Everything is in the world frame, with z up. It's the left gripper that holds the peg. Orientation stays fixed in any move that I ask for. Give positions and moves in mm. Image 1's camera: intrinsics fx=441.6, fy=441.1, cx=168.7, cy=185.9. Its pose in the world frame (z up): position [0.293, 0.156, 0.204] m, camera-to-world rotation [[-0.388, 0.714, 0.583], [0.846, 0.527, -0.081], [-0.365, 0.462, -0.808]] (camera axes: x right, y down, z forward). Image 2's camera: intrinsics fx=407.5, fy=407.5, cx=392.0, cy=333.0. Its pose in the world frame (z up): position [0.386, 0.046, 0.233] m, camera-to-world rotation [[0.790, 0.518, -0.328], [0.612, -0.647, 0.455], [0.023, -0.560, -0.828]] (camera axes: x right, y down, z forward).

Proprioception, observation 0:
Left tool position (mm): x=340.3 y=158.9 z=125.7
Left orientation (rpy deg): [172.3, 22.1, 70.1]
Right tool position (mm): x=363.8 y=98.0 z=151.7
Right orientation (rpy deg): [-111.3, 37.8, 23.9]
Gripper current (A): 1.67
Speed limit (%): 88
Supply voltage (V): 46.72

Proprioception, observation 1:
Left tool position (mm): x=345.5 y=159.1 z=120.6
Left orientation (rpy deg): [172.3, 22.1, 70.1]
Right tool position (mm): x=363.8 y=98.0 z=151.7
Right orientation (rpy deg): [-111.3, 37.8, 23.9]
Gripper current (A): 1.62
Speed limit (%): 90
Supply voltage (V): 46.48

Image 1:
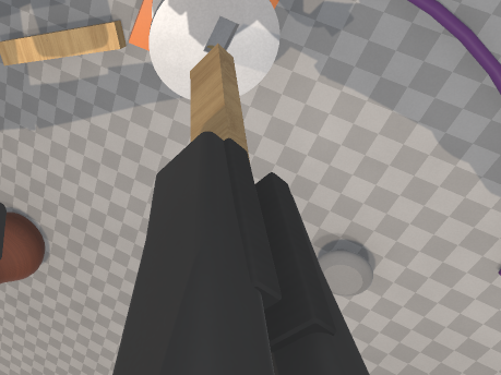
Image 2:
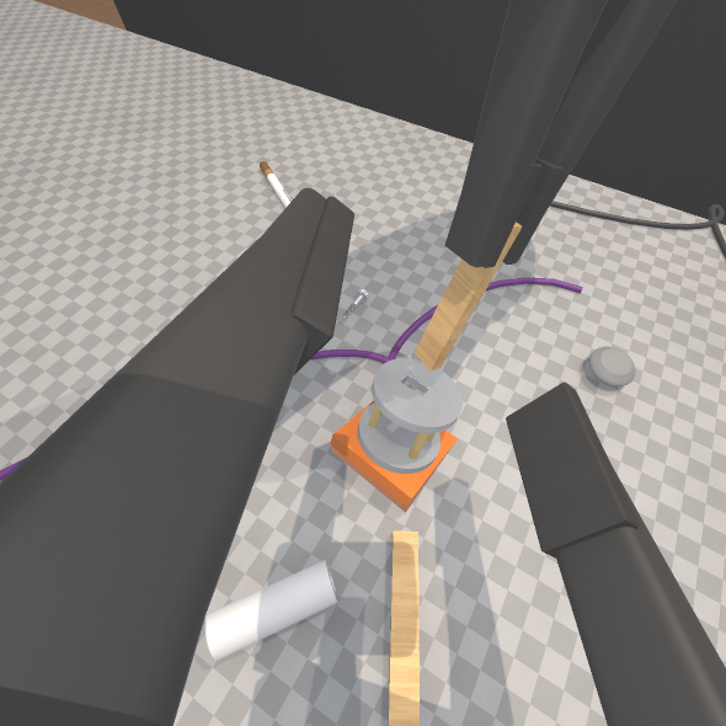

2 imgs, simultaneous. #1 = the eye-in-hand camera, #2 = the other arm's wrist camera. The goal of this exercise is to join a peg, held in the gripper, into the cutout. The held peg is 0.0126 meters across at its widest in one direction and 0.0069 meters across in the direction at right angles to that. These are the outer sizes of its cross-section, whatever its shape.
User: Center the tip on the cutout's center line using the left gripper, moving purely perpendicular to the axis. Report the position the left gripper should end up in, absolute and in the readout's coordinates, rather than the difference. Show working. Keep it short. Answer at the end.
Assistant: Now at x=345.5 y=159.1 z=120.6
Move by x=-2.2 y=4.2 z=-1.8
x: 345.5 - 2.2 = 343.3
y: 159.1 + 4.2 = 163.3
z: 120.6 - 1.8 = 118.8
Answer: x=343.3 y=163.3 z=118.8
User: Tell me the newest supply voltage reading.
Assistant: 46.48 V
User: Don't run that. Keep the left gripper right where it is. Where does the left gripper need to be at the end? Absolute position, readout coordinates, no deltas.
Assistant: x=345.5 y=159.1 z=120.6
